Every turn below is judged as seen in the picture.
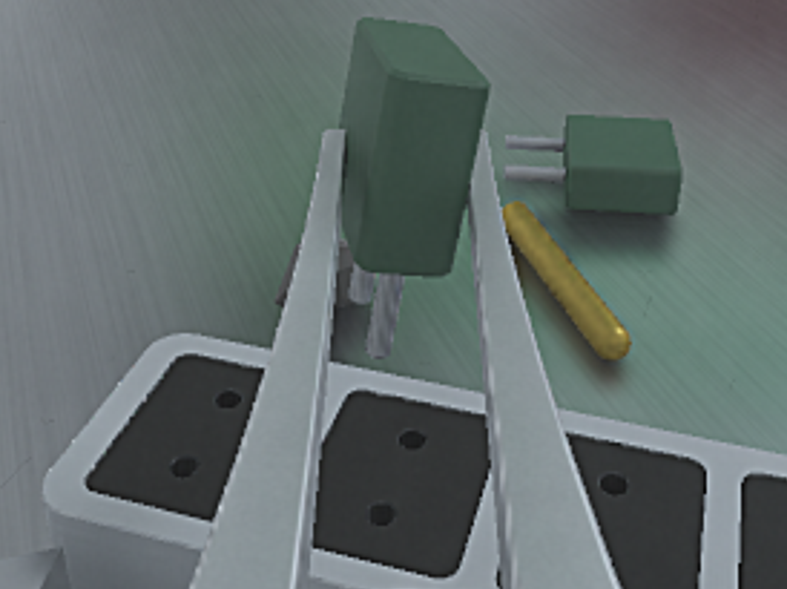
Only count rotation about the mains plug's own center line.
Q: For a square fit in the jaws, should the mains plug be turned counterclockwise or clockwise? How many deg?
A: 11.5 degrees clockwise
